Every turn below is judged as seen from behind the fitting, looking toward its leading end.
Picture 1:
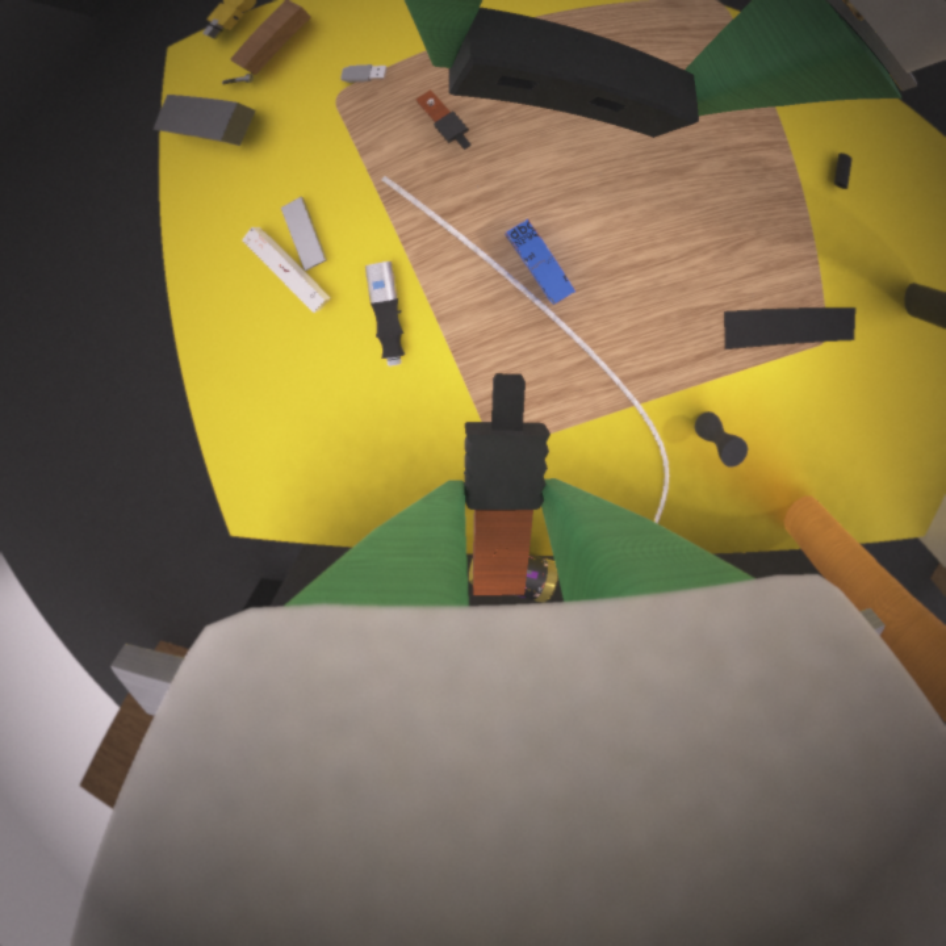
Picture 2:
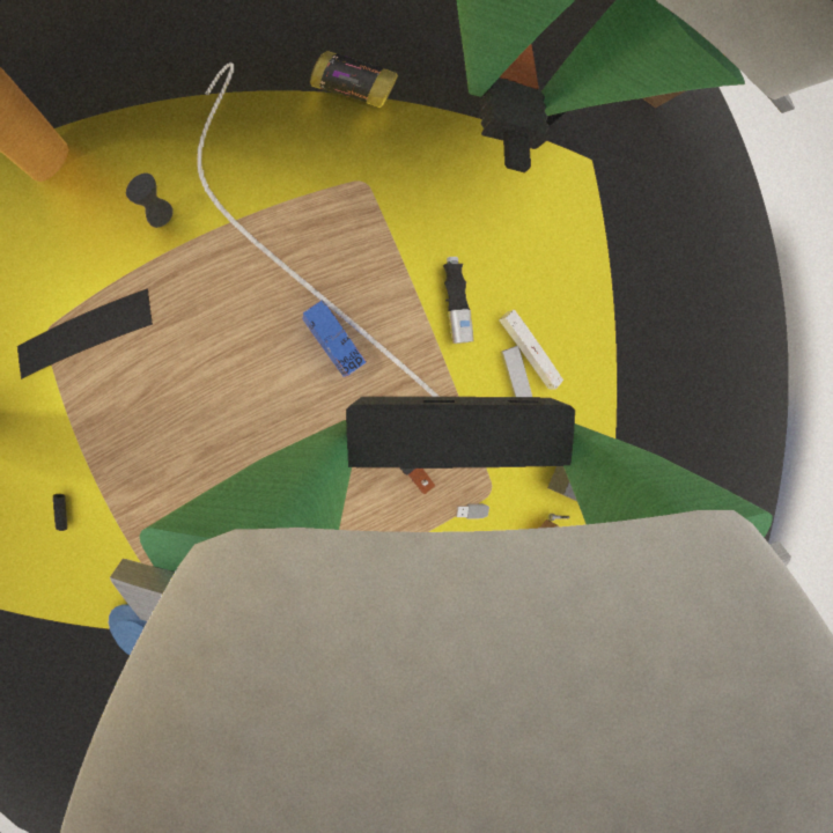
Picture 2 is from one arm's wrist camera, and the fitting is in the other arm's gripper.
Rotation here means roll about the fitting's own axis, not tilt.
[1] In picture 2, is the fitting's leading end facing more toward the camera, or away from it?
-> toward
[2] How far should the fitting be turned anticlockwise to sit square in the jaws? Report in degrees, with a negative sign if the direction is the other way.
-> 0
